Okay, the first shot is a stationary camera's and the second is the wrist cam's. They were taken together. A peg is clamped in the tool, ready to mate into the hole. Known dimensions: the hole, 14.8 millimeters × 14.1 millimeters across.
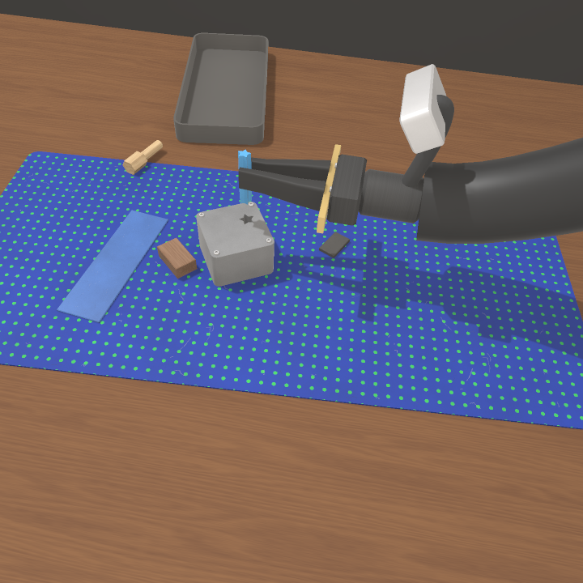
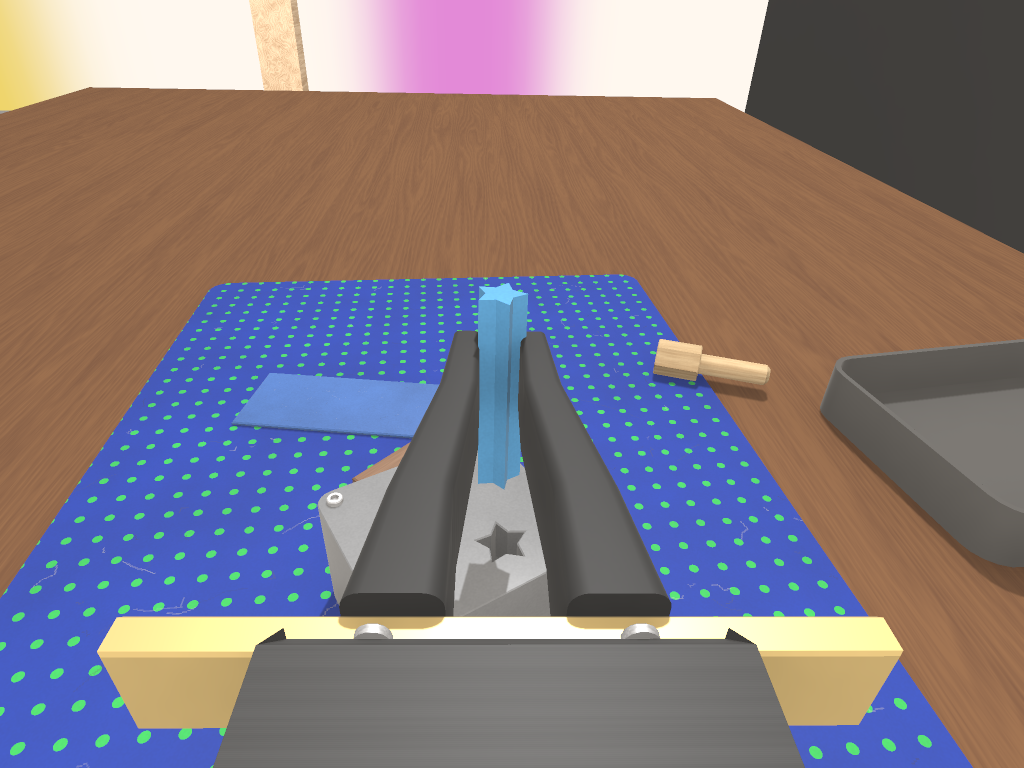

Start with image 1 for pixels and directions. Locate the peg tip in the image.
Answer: (245, 200)

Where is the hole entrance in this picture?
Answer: (247, 219)

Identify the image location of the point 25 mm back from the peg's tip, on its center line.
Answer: (244, 179)

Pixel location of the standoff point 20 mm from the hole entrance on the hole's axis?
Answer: (246, 203)

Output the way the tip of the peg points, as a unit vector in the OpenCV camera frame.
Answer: [-0.05, 0.64, 0.77]

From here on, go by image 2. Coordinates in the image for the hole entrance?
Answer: (502, 541)

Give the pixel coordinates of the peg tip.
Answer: (496, 474)

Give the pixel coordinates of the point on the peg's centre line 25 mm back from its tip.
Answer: (498, 399)

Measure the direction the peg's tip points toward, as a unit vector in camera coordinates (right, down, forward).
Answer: [-0.02, 0.84, 0.54]

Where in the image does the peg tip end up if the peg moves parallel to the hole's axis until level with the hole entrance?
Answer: (495, 539)

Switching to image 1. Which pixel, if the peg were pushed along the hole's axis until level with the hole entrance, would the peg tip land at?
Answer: (245, 220)

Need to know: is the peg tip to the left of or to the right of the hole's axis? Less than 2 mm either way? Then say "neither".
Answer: neither

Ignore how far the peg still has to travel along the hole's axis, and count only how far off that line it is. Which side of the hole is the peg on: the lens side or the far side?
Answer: the lens side

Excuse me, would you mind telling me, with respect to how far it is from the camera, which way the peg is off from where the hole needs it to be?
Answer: Too near the camera
